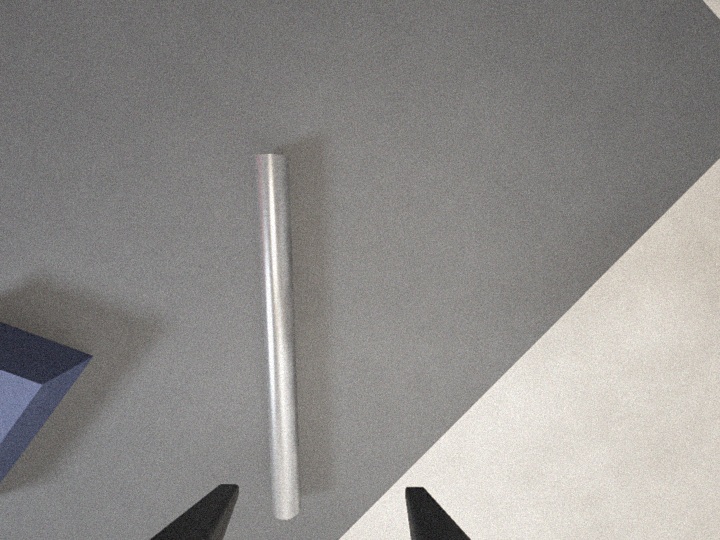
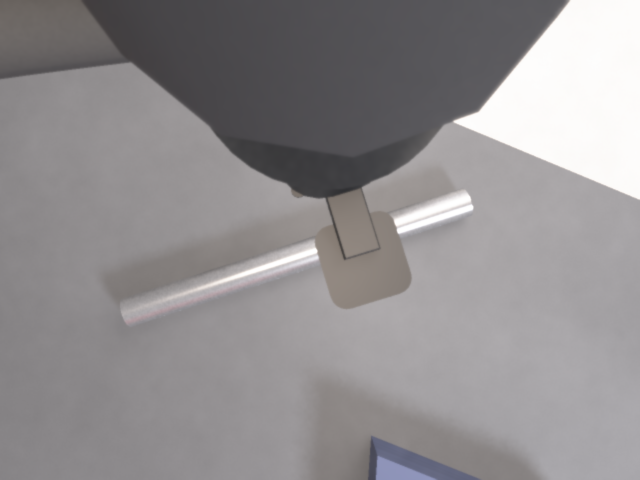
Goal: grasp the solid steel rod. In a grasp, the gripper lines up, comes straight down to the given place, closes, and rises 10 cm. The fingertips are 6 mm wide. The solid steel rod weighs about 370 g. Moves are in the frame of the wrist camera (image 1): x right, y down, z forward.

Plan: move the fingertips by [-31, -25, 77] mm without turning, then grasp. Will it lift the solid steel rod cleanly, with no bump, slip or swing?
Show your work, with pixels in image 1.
Open fingertips: [230, 365] and [335, 367]
Their height above the table: 4 mm
Way in: clear.
The fingers overlap it by 13 mm from their tips.
Width at the pads: 16 mm
Once gripped, the pads press on it head-on.
Weight: about 370 g
Center of mass: [280, 347], 13 mm horizontally from the middle of where it's gripped
The pads can hold that.
Answer: Yes
